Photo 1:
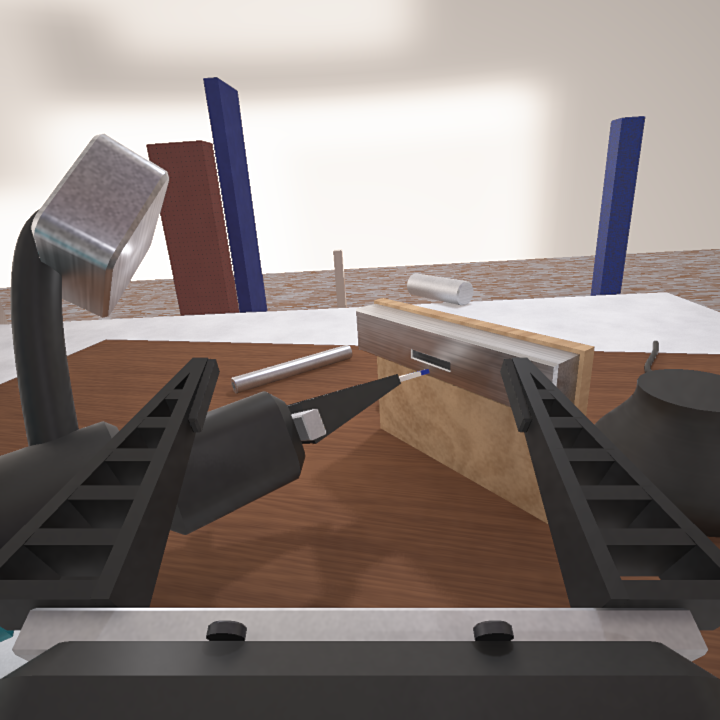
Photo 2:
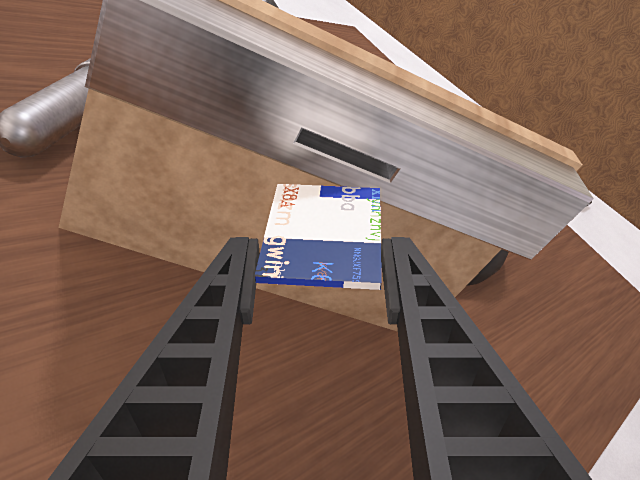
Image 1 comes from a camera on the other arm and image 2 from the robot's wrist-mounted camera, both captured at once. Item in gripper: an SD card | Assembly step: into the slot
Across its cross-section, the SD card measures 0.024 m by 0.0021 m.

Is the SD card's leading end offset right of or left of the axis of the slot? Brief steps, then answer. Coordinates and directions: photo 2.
Leading end at (328, 189), slot at (347, 156)
Gap along the axis ≈ 7.3 mm
Pushed straight in, it lands at (327, 171)
Its miss has a component of 21.6 px left
Scale that way ≈ 4.12 px/mm
Offset = 21.6 / 4.12 = 5.2 mm
So: left

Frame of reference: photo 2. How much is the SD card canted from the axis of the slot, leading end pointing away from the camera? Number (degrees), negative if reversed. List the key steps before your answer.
Leading end at (328, 189)
30 mm back along its center line: (318, 275)
If it were straight, that would be at (333, 281)
The difference has a component of 6.2 px towards the camera
At about 3.61 px/mm, that's 6.2 / 3.61 = 1.7 mm
Its back end leans asin(1.7 / 30) = 3° that way, so its leading end points away from the camera
So: +3

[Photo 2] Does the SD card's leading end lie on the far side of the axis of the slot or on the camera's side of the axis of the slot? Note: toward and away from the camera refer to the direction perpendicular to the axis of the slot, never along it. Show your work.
Photo 2: leading end at (328, 189), slot at (347, 156)
Photo 1: leading end at (415, 374), slot at (429, 360)
Let g be the gap along the axis, d the offset away from photo 2's camera, and s the offset to the right in photo 2
s ≈ -5.2 mm
In photo 2 it looks 7.1 mm out along the axis: 0.55 g + 0.83 d + 0.03 s = 7.1
In photo 1 it looks 8.8 mm out along the axis: 0.75 g - 0.03 d - 0.66 s = 8.8
Solving: g = 7.3 mm, d = 3.9 mm
So: far side

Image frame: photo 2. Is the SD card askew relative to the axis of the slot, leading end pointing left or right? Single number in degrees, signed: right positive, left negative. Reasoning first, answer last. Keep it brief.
Leading end at (328, 189)
30 mm back along its center line: (318, 275)
If it were straight, that would be at (333, 281)
The difference has a component of 14.3 px left
At about 5.18 px/mm, that's 14.3 / 5.18 = 2.8 mm
Its back end leans asin(2.8 / 30) = 5° that way, so its leading end points right
So: +5

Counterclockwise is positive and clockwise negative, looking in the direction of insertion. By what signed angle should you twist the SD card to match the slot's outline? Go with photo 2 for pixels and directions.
-26°

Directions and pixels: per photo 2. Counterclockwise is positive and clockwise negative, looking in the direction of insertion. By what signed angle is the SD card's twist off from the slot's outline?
+26°

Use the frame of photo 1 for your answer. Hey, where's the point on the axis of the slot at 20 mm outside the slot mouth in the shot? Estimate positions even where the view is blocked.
(398, 371)

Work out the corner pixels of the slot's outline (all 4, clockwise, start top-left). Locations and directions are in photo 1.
(411, 350), (449, 363), (449, 371), (411, 357)

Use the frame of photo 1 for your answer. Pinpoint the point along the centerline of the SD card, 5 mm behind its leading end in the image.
(407, 376)

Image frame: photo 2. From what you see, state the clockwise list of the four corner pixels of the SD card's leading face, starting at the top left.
(277, 183), (379, 187), (379, 195), (278, 190)

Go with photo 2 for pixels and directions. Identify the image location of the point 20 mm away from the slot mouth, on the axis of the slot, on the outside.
(353, 208)

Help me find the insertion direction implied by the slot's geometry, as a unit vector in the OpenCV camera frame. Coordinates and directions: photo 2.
[-0.02, -0.67, 0.74]

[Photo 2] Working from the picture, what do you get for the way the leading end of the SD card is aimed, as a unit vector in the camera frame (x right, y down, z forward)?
[0.08, -0.63, 0.77]

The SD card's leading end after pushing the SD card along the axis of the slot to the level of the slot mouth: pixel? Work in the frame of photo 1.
(426, 370)

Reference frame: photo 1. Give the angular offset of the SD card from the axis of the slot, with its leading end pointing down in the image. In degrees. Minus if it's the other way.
+3

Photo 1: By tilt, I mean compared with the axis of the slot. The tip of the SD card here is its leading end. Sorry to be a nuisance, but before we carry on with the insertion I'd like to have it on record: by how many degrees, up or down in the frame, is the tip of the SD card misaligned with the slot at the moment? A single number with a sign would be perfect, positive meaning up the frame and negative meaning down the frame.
-3°
